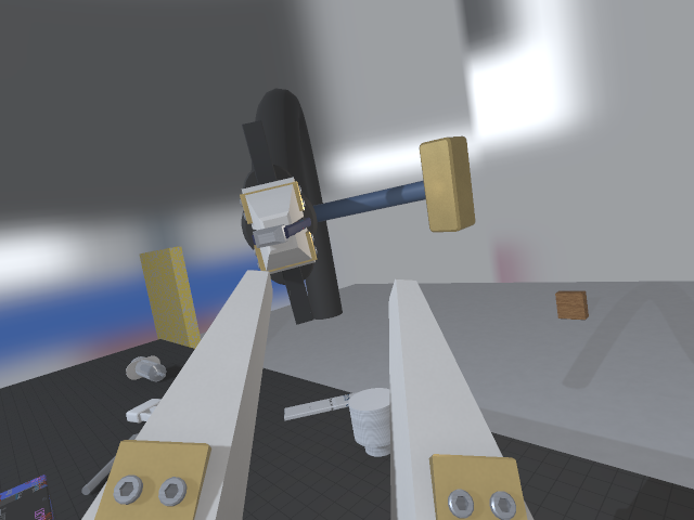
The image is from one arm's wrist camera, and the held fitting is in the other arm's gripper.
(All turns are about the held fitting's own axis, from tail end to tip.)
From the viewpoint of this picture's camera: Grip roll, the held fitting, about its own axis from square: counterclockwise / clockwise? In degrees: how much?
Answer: Clockwise, 1.1 deg
